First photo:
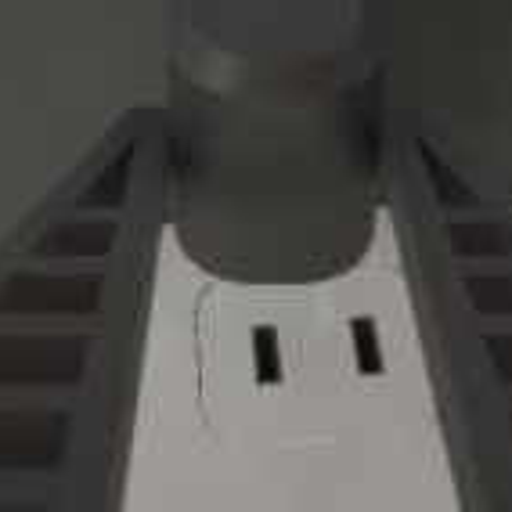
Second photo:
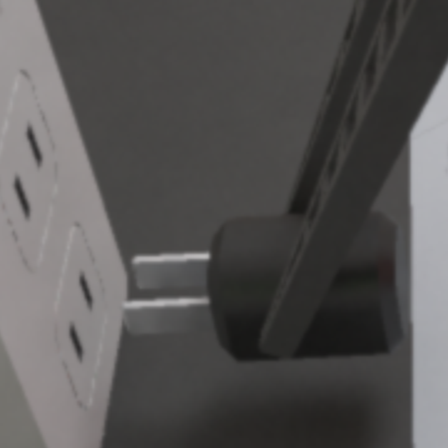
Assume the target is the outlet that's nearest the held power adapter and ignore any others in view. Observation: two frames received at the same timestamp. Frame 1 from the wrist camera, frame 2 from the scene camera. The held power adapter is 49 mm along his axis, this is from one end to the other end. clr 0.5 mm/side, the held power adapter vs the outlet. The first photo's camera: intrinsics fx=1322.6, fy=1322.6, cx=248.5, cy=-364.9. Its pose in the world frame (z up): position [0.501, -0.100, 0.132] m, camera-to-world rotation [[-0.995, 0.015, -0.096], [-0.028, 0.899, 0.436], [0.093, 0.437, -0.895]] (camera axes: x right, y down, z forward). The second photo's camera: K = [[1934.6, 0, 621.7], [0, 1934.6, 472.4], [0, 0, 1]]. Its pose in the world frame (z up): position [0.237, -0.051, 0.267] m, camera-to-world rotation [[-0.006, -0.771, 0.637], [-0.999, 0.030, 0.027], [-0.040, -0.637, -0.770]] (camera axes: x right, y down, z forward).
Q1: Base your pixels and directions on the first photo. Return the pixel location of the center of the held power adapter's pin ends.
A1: [272, 304]

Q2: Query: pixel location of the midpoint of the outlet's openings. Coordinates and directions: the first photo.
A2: [316, 349]

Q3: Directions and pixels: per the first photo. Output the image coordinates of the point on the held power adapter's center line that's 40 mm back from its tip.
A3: [275, 59]

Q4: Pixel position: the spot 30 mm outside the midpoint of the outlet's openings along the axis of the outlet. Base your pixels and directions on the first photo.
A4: [321, 178]

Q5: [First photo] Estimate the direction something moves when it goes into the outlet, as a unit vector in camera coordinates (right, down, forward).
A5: [0.00, 0.90, 0.44]

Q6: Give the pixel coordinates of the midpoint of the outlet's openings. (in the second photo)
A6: [81, 316]

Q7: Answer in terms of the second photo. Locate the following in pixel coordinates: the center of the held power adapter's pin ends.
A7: [130, 295]

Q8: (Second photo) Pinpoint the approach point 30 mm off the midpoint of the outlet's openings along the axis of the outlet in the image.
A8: [249, 307]

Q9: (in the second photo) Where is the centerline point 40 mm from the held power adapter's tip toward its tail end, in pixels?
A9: [351, 284]

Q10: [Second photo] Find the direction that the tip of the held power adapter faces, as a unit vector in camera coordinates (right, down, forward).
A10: [-1.00, 0.05, 0.01]

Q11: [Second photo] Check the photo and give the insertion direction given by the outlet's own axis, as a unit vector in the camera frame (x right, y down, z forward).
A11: [-1.00, 0.06, 0.01]

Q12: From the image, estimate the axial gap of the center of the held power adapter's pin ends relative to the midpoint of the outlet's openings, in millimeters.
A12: 8 mm

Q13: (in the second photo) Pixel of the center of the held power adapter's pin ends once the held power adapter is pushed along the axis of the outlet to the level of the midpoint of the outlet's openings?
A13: [86, 298]

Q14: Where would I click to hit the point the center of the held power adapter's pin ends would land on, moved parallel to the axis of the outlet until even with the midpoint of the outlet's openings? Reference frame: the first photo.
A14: [272, 346]

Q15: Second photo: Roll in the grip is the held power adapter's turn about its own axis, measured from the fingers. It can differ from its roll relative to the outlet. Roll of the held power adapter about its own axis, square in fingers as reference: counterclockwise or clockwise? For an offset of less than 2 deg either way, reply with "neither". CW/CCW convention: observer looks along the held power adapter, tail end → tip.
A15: neither

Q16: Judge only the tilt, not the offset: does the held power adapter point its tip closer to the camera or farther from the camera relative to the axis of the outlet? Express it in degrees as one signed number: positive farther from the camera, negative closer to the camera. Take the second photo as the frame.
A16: 0

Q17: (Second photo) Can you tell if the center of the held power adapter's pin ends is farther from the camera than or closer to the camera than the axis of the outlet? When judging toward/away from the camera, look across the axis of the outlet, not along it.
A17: Farther

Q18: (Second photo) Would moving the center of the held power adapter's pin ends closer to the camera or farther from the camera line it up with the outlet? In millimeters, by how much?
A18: Closer, 5 mm

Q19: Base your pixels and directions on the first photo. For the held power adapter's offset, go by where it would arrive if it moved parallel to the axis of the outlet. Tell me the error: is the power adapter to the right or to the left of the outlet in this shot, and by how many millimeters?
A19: To the left, 6 millimeters

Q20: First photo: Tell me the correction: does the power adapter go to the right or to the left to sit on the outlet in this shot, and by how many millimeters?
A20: To the right, 6 millimeters
